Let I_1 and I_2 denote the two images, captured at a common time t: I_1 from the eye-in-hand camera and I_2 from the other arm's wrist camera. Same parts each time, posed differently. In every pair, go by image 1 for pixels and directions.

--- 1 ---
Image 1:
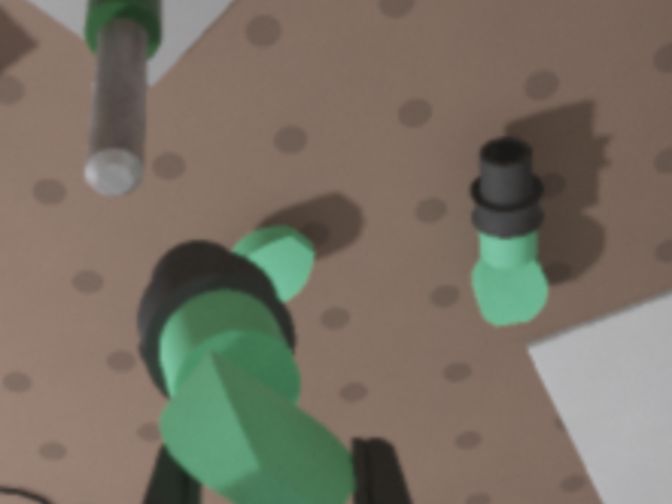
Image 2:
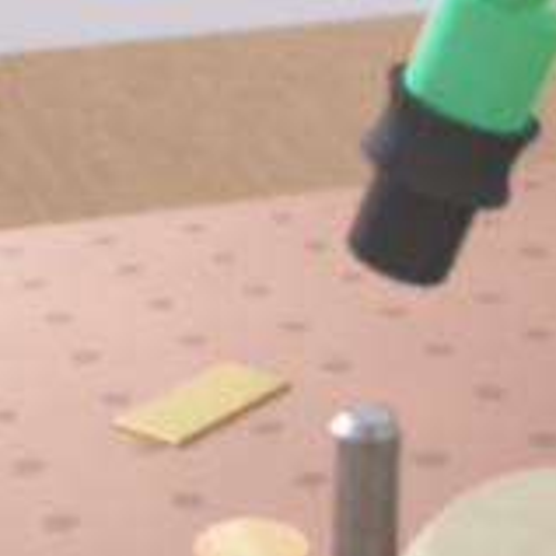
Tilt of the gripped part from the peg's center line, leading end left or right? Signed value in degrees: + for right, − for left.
-6
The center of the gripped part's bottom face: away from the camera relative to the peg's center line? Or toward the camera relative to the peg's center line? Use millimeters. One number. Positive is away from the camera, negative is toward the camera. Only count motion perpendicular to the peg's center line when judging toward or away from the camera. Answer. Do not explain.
-2
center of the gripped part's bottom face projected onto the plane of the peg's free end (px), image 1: (194, 174)
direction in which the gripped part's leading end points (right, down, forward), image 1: [-0.19, -0.34, 0.92]

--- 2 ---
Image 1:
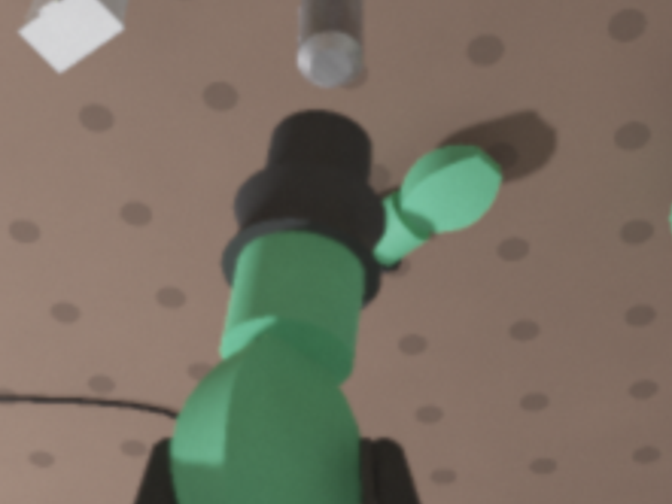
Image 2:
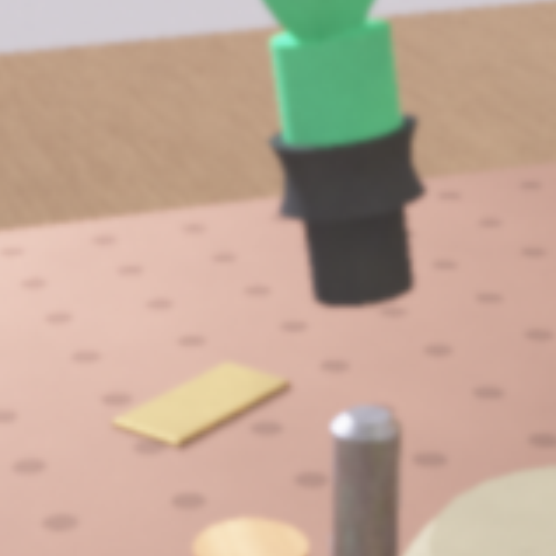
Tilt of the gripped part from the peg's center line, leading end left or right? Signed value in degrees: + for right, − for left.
+6
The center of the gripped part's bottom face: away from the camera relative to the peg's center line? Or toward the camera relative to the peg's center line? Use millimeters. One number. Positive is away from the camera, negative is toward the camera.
+1
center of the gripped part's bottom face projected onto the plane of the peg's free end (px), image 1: (323, 71)
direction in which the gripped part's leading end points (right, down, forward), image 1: [0.15, -0.76, 0.63]
